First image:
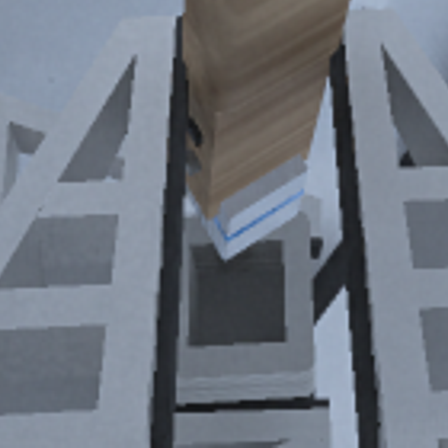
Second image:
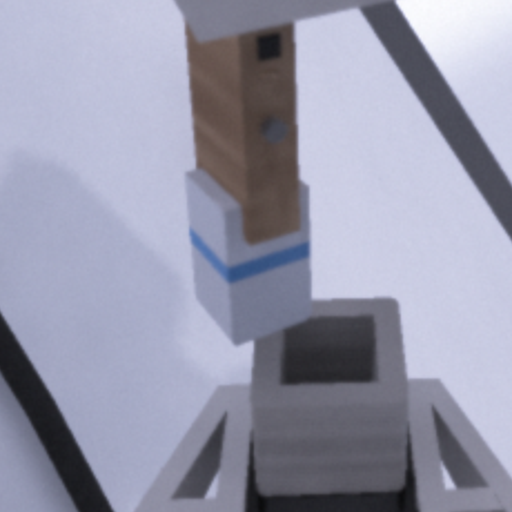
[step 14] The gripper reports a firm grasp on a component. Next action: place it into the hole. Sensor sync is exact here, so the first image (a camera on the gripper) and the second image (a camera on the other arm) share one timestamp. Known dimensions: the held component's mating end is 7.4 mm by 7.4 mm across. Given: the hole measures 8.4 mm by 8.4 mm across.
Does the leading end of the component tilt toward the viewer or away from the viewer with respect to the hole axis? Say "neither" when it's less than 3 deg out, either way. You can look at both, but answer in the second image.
toward

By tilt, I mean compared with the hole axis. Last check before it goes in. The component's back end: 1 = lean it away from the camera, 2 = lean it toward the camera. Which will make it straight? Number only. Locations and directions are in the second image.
2

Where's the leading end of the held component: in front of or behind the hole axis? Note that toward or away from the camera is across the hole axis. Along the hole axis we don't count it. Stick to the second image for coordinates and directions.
behind

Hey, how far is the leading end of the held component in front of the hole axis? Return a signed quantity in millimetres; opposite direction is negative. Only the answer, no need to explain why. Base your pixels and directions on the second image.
-0.8

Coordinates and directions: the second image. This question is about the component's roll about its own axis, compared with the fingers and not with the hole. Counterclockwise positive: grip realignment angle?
-30°

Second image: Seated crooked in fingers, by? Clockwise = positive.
-30°

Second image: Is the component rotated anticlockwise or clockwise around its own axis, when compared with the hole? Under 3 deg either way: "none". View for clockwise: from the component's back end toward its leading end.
anticlockwise

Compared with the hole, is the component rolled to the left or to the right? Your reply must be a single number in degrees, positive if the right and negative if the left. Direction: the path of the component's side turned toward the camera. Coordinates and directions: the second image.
30

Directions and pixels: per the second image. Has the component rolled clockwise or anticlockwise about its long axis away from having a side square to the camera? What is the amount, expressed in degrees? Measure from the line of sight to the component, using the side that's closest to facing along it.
25 deg anticlockwise
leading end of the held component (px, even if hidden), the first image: [239, 203]
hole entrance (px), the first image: [236, 292]
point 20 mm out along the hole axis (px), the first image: [223, 226]
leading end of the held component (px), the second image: [253, 313]
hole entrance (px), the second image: [328, 348]
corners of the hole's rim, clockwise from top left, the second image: [282, 317], [373, 315], [379, 382], [279, 385]
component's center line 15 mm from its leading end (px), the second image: [244, 158]
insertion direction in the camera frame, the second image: [-0.01, 0.85, 0.53]
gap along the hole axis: 3.9 mm
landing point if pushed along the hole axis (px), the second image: [256, 347]
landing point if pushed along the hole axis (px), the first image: [241, 216]

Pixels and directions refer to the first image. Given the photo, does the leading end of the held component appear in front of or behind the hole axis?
behind

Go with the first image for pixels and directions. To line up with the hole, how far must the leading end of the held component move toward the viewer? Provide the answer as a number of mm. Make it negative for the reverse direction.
6.2
